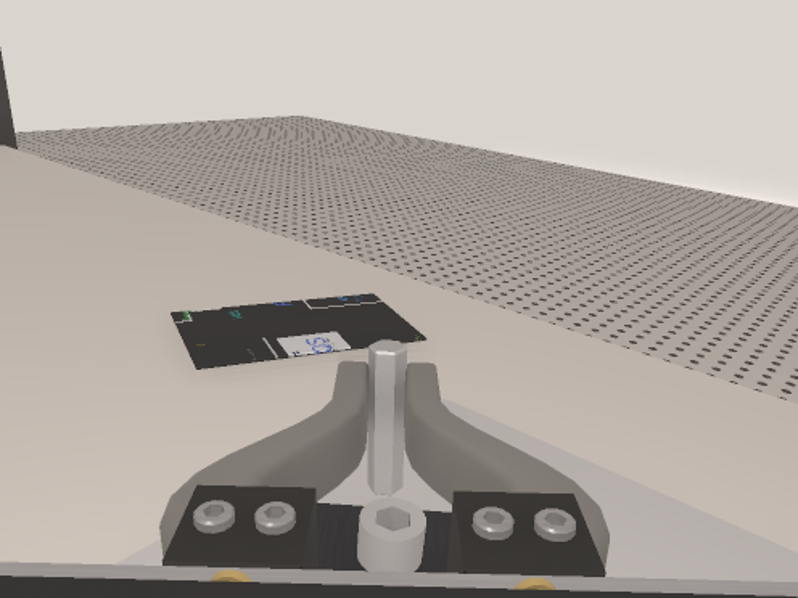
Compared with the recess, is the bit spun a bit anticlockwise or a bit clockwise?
anticlockwise
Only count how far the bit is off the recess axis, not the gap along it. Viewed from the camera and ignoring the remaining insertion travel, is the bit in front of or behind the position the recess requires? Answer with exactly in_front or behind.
behind
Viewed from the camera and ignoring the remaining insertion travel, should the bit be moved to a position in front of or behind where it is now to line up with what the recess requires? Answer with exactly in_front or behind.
in_front
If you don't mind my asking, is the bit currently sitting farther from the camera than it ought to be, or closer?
farther
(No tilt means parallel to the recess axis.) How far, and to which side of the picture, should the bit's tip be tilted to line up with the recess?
3° to the left
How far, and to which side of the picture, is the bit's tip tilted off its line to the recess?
3° to the right
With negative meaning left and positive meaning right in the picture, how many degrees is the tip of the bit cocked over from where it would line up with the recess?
3°
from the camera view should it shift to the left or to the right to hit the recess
to the right
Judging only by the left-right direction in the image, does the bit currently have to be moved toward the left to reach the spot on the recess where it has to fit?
No
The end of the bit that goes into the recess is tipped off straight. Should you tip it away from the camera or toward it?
away
